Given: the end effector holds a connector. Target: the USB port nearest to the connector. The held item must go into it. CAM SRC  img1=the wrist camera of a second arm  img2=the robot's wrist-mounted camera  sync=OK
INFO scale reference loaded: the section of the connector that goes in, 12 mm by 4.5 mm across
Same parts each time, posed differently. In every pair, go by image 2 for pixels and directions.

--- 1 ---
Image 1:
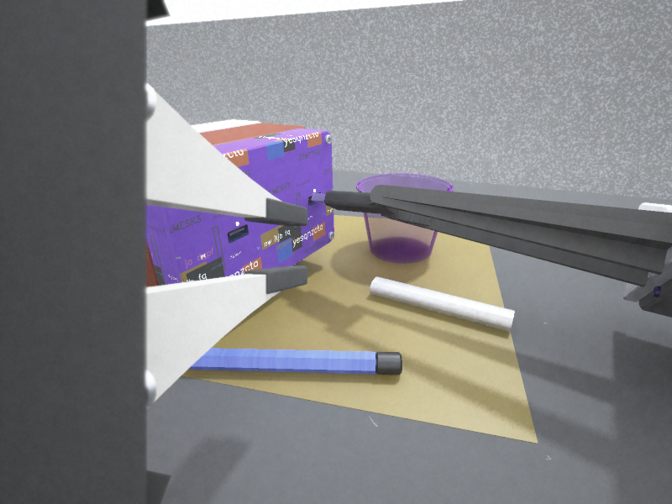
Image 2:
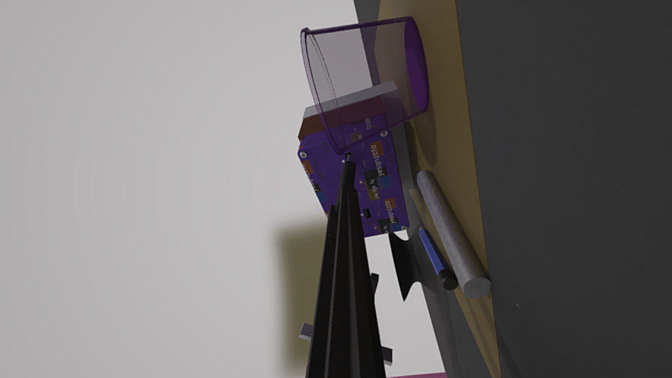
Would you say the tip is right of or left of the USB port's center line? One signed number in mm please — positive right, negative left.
0

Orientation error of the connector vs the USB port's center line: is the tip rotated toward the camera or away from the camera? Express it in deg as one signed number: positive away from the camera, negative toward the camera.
-3

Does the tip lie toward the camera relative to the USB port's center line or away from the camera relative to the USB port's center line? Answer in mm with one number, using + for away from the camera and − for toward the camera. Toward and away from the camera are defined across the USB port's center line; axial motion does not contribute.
0

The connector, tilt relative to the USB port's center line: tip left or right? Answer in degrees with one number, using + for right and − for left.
6

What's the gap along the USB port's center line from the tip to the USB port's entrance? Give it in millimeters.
2 mm

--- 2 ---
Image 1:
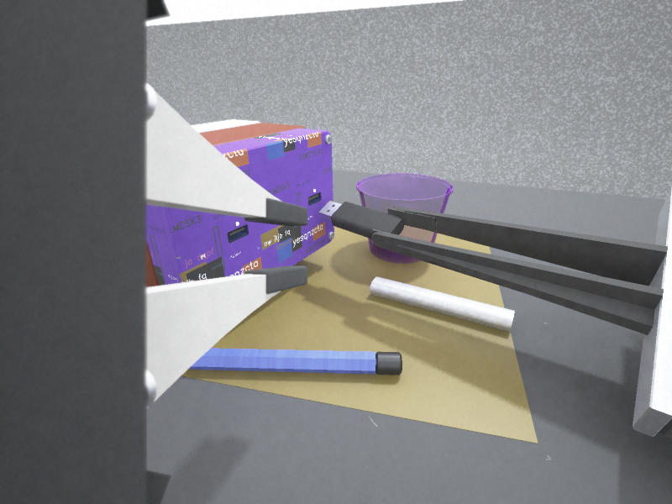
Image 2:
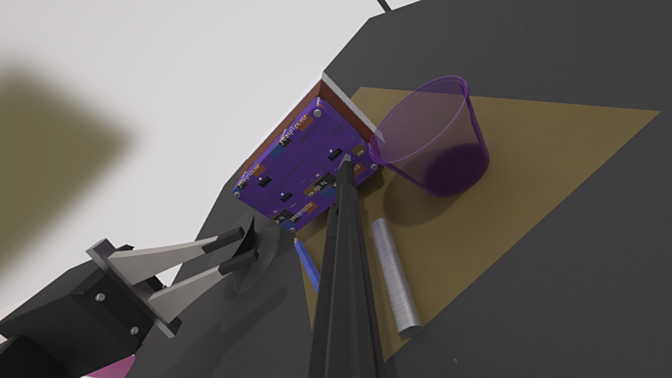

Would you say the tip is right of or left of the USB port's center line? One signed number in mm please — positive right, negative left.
8

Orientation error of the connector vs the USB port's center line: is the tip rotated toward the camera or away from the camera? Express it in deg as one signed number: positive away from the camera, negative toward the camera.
-6

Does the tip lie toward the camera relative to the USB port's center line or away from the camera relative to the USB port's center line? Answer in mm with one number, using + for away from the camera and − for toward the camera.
2

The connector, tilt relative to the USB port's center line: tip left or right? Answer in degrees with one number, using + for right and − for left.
3

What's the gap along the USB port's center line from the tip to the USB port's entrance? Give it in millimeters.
4 mm

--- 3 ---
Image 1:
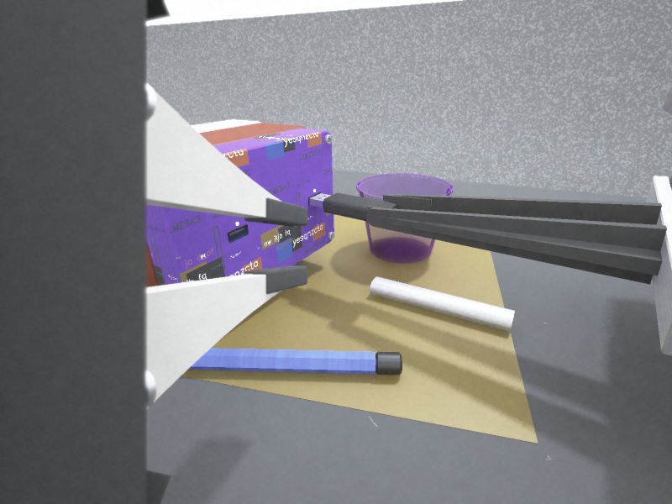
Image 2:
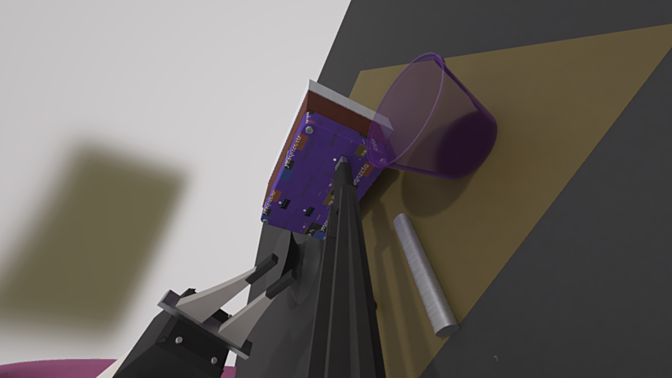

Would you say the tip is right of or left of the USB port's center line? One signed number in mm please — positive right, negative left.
0

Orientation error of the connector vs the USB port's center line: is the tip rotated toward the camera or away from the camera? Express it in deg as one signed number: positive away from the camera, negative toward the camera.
0

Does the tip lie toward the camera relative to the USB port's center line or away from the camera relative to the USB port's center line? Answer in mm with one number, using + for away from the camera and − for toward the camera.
0

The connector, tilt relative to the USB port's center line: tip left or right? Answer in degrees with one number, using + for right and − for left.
0

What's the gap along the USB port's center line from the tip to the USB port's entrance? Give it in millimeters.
0 mm

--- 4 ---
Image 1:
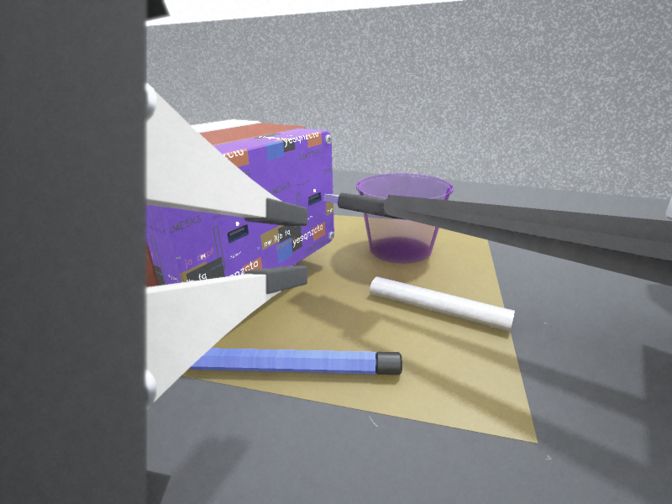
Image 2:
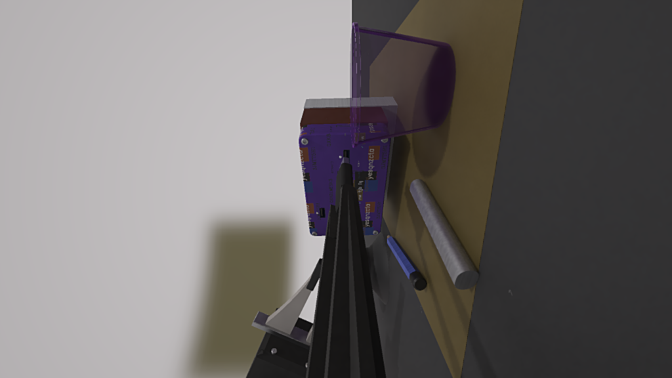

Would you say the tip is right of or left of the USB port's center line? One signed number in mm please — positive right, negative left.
-2

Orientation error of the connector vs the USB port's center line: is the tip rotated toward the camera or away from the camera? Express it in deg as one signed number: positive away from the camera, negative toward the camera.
-2

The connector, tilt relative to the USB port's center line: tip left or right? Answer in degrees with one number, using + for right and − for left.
2

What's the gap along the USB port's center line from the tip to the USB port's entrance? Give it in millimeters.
11 mm

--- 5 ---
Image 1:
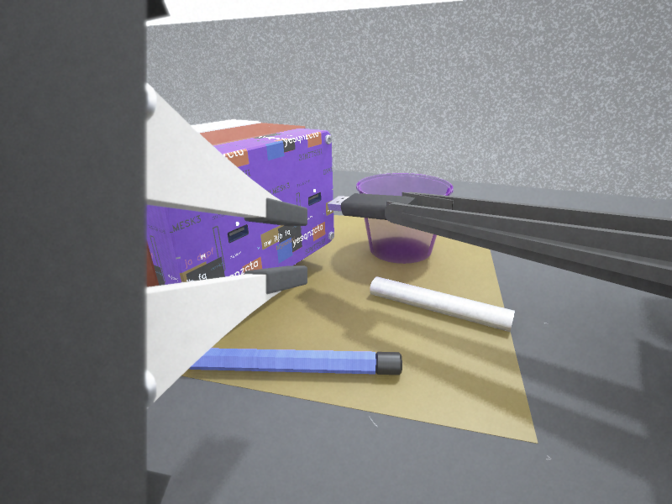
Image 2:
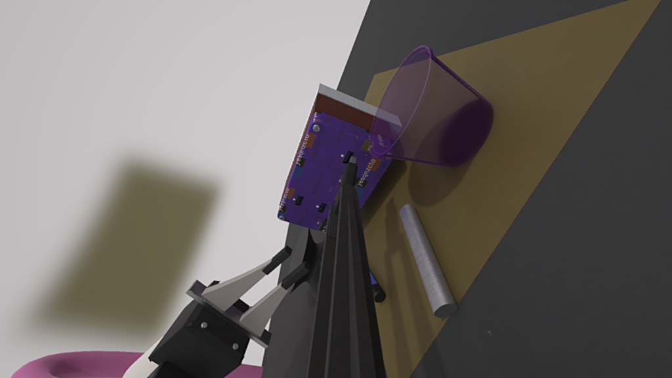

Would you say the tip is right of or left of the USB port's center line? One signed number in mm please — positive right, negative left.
3

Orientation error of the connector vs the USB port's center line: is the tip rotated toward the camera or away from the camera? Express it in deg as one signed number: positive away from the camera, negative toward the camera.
-1

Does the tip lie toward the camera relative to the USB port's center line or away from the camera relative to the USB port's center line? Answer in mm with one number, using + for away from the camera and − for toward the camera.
-2

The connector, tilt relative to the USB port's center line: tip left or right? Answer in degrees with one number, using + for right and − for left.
8

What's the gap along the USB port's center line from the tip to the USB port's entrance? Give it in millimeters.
12 mm

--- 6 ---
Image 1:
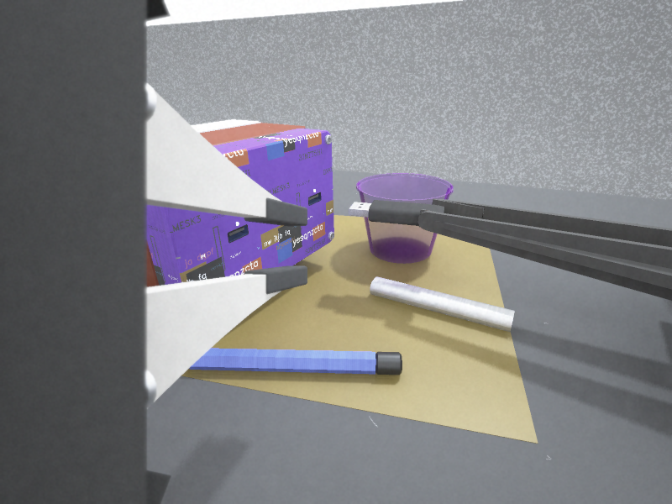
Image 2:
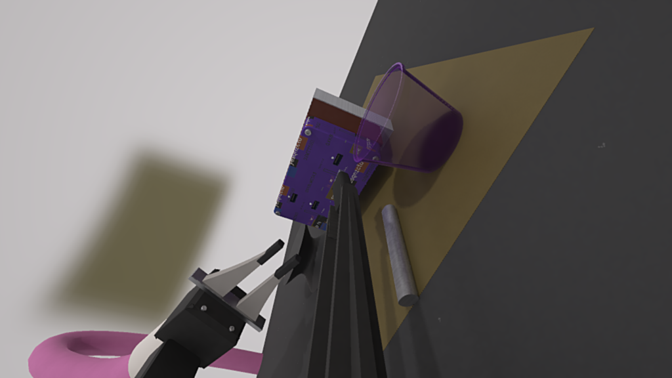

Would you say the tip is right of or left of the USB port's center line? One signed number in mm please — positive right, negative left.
2

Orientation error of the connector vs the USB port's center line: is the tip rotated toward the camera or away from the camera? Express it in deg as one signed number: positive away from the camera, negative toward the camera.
16

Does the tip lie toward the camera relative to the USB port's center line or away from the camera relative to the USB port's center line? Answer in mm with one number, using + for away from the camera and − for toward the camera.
-1

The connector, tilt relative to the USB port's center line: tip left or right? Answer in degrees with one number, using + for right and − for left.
-6

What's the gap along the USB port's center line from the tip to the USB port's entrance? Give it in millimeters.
26 mm
